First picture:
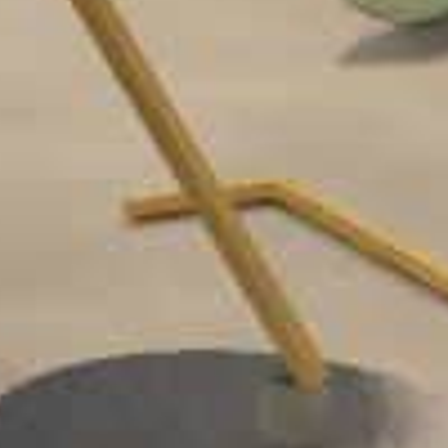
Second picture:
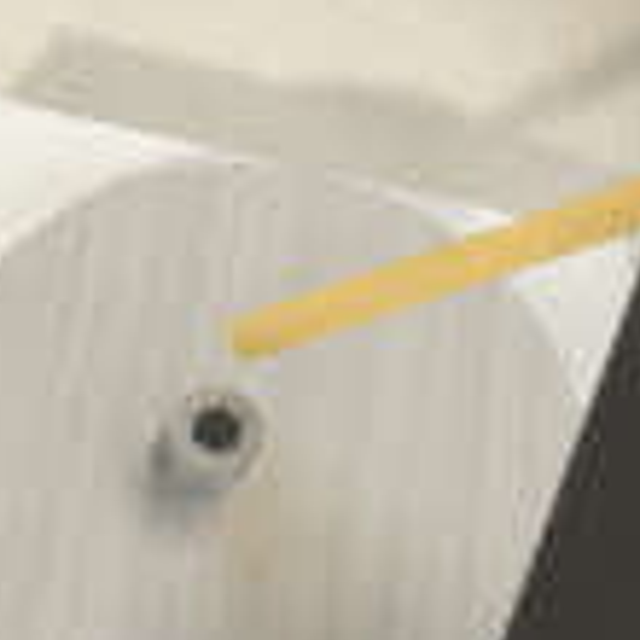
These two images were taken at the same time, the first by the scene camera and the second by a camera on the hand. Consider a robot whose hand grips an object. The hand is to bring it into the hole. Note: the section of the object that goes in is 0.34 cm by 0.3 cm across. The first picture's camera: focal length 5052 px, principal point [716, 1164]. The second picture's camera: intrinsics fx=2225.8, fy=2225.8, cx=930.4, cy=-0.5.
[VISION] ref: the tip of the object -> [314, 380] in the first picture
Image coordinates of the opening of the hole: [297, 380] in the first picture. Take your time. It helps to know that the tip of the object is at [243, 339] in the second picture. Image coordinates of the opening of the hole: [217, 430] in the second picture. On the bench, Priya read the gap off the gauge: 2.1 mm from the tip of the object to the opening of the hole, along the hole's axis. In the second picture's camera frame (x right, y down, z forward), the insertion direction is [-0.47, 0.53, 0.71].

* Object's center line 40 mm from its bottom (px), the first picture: [100, 16]
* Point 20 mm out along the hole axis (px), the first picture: [307, 168]
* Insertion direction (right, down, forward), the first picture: [-0.09, 0.88, 0.48]
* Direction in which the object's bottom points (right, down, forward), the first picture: [0.41, 0.69, 0.60]
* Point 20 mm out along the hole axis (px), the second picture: [297, 301]
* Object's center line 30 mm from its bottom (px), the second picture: [597, 218]
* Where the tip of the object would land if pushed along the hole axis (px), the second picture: [235, 352]
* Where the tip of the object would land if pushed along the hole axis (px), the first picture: [313, 402]
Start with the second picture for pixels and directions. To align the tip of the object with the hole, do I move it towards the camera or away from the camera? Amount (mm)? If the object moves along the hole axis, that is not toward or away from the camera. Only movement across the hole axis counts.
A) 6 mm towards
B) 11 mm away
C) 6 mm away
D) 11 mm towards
A
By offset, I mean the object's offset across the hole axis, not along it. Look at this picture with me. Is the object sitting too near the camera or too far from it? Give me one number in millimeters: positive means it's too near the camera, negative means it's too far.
-6 mm
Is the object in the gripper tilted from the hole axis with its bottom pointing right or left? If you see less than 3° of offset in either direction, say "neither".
Left
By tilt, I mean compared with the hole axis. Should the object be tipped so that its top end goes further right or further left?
left
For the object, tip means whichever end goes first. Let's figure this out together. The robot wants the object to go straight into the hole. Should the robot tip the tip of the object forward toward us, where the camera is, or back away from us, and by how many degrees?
Back away from us, 12 degrees.
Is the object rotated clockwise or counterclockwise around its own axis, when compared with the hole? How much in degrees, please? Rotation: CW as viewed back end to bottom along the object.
Unclear from this view: probably between 8° clockwise and 20° counterclockwise. A closer look or another angle would help.
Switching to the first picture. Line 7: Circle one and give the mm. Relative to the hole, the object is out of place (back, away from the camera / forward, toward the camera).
Forward, toward the camera, 6 mm
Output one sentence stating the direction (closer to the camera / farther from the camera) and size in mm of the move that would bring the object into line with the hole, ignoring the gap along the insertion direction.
Move it 6 mm farther from the camera.
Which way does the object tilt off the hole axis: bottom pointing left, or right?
Right
